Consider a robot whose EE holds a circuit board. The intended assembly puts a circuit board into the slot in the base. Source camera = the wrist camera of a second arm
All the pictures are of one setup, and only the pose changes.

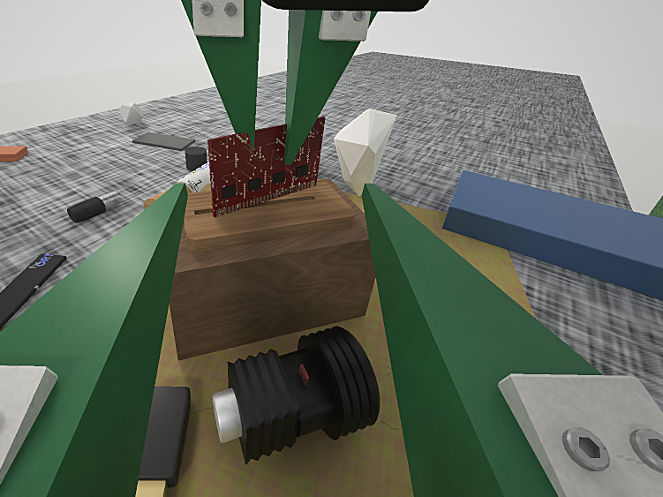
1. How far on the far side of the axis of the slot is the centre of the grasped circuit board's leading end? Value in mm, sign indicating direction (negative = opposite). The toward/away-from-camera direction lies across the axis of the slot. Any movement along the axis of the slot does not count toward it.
+3
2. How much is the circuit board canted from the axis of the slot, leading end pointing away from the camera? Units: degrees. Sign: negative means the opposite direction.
+4
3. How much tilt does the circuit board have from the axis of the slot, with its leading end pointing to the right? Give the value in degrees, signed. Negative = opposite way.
0
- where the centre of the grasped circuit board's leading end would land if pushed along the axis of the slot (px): (268, 202)
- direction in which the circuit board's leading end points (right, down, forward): [-0.03, 0.83, 0.56]

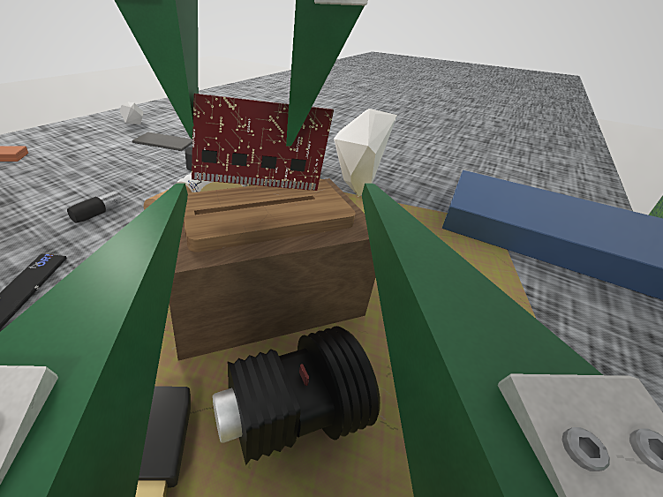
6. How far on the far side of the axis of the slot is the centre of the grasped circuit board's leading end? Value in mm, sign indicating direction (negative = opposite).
-2
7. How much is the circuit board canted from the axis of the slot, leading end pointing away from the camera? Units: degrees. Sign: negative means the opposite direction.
-4
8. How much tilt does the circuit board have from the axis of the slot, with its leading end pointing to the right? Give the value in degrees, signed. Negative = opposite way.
-5
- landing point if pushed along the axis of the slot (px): (254, 207)
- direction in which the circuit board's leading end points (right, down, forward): [-0.12, 0.89, 0.43]

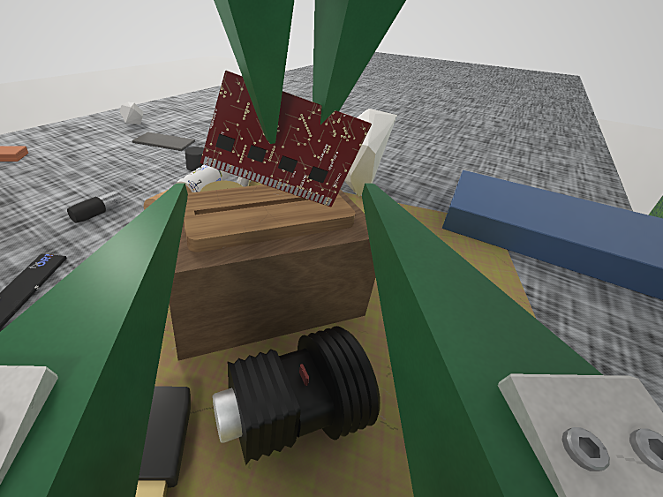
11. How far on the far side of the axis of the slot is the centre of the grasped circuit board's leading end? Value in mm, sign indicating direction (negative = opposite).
-16
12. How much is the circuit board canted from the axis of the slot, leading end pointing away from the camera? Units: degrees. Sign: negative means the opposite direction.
-4
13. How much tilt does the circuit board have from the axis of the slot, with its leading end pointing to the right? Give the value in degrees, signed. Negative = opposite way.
-17
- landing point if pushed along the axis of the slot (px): (265, 222)
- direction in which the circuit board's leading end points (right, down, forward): [-0.32, 0.85, 0.42]

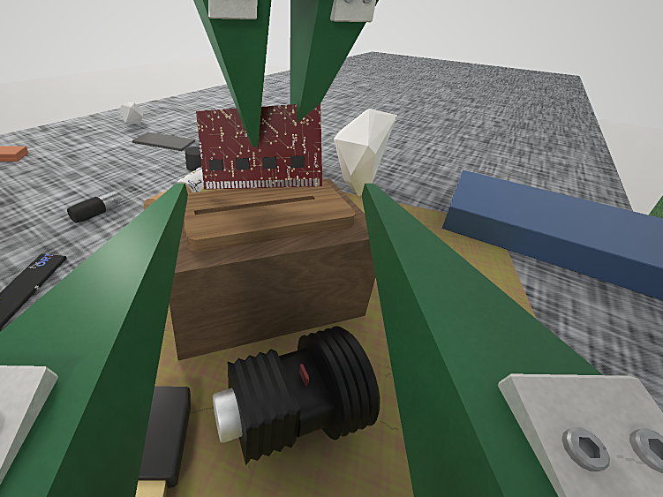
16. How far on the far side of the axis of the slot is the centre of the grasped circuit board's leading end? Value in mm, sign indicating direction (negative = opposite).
+4
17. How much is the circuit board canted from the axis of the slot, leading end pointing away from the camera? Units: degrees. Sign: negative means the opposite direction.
-17
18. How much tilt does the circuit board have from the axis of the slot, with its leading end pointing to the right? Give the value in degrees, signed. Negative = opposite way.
+6
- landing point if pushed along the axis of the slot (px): (261, 200)
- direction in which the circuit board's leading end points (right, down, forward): [0.06, 0.97, 0.22]

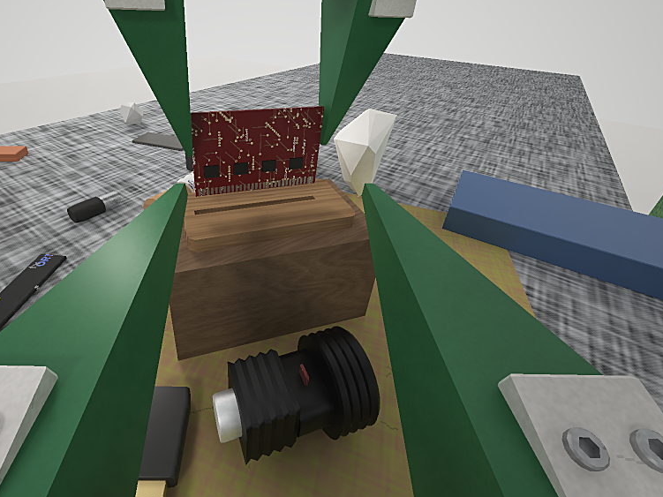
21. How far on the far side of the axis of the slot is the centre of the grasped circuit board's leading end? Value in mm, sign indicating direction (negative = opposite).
0
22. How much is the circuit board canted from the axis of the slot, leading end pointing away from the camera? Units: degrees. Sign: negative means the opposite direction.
0
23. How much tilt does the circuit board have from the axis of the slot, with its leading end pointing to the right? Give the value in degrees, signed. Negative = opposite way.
0
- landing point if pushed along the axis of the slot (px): (257, 204)
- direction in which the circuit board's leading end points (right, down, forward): [-0.04, 0.86, 0.51]

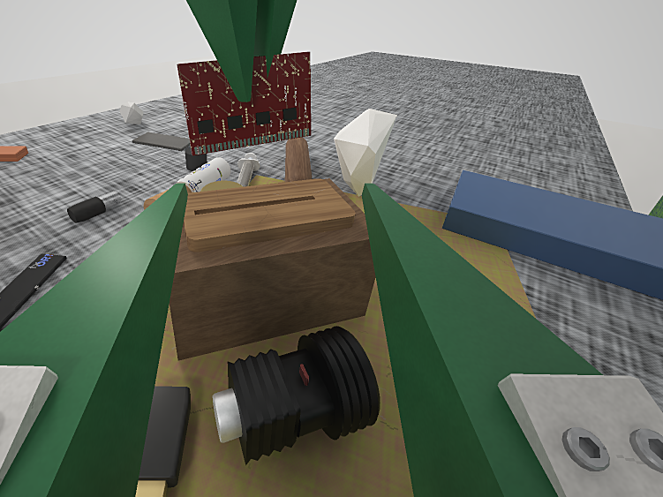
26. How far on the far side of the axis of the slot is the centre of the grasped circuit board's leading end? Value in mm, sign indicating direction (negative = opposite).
+9
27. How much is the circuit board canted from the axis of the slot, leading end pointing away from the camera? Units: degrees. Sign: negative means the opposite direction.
-5
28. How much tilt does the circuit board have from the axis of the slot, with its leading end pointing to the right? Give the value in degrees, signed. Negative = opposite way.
+6
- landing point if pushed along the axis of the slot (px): (253, 195)
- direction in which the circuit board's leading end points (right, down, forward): [0.07, 0.90, 0.43]

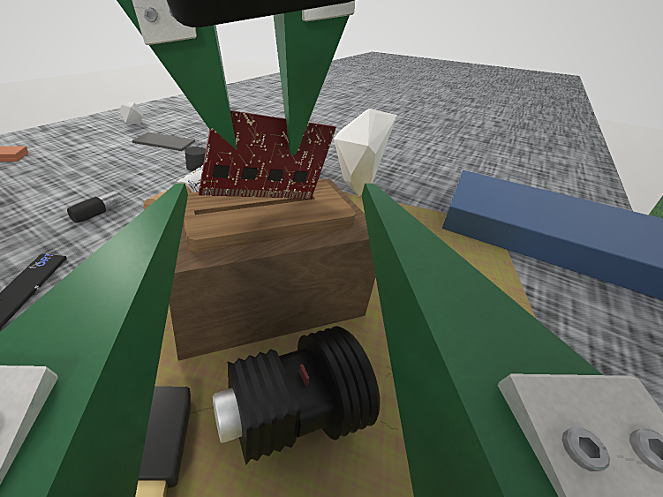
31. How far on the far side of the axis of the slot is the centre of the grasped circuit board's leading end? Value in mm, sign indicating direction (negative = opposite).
-3
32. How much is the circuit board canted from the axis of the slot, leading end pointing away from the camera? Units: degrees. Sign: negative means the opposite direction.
-4
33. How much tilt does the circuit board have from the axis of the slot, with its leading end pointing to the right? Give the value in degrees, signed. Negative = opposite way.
-12
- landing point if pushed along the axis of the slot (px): (258, 208)
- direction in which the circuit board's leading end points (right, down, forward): [-0.24, 0.87, 0.43]

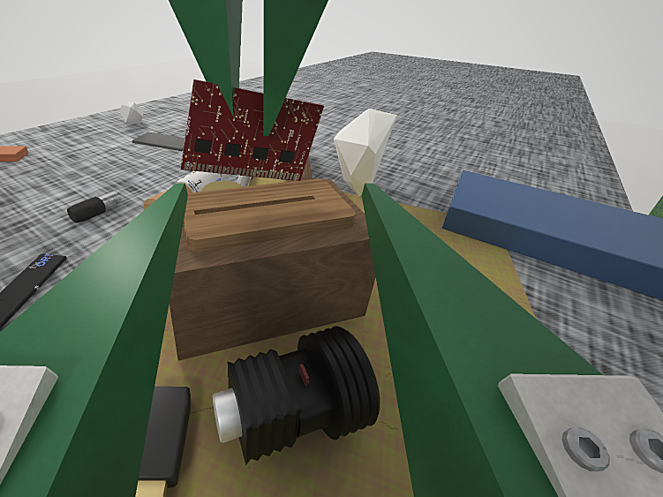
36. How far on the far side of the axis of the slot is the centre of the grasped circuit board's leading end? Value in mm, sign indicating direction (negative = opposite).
+1
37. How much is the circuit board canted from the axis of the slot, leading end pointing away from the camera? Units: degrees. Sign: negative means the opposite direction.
-4
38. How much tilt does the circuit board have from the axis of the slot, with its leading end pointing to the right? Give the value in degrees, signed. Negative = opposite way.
-12
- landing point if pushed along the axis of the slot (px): (244, 203)
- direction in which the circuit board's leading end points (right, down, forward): [-0.24, 0.87, 0.43]
